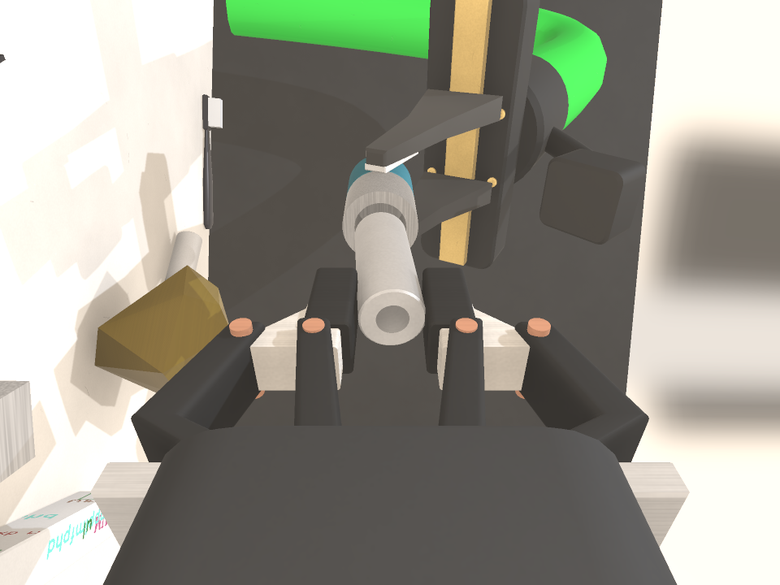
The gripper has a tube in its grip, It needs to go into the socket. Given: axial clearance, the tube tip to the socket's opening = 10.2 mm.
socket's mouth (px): (380, 227)
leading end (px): (380, 236)
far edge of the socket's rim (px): (380, 250)
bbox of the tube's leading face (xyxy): [354, 212, 406, 258]
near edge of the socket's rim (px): (380, 203)
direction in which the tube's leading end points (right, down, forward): [-0.08, -0.53, 0.84]
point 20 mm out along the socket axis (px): (380, 255)
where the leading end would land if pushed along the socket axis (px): (380, 222)
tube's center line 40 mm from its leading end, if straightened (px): (380, 307)
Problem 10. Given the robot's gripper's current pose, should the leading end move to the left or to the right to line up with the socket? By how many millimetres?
0.0 mm
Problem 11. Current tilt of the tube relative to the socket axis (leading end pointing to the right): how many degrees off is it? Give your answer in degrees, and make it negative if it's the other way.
-3.5
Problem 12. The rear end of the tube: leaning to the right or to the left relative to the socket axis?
right
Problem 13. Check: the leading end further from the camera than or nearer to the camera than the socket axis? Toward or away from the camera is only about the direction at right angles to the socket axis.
nearer
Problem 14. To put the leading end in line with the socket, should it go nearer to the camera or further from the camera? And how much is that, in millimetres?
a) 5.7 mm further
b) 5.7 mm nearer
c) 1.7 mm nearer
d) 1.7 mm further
d
